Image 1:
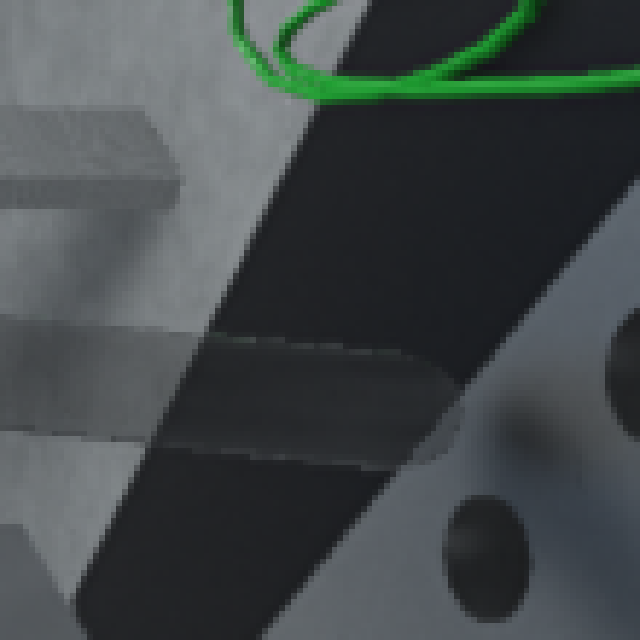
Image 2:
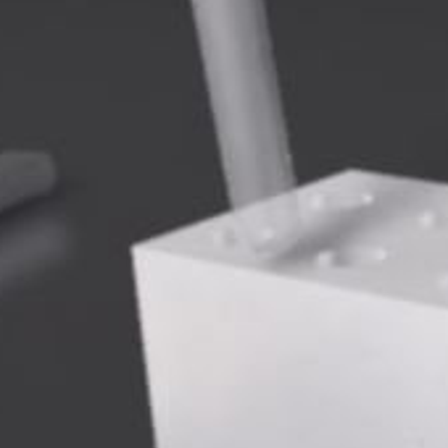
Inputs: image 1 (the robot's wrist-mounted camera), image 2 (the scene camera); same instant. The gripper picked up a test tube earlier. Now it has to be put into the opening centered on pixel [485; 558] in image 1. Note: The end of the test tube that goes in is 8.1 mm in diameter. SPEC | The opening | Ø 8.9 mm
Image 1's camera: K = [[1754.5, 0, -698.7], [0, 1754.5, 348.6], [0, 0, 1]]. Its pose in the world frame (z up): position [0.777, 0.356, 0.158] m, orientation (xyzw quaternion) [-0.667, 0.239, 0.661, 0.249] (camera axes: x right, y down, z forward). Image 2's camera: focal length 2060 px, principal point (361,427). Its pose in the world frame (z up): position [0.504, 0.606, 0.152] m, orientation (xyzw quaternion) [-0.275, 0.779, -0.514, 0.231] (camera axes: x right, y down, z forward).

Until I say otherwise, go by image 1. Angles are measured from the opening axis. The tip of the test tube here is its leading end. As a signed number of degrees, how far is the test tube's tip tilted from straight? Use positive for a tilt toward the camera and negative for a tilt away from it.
+4°
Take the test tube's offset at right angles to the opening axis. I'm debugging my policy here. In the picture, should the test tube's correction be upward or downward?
Downward
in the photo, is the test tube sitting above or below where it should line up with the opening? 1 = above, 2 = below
1
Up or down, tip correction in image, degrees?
Up 5°
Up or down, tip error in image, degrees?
Down 5°
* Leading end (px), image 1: (452,417)
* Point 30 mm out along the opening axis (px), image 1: (48,551)
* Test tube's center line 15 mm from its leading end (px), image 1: (228,394)
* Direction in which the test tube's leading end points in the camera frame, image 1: [0.99, 0.10, -0.07]
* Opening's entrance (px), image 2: (349,257)
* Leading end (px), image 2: (274,253)
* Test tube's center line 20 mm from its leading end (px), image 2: (246,101)
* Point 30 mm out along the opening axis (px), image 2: (330,21)
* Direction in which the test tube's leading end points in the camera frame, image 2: [0.15, 0.89, 0.44]
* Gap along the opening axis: 2 mm
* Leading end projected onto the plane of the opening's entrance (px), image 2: (275,267)
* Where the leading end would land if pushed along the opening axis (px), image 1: (479,417)
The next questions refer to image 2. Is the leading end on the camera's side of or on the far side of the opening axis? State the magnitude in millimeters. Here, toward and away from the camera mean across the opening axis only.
2 mm to the camera's side
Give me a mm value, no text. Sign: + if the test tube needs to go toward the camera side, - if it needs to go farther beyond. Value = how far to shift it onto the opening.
-2
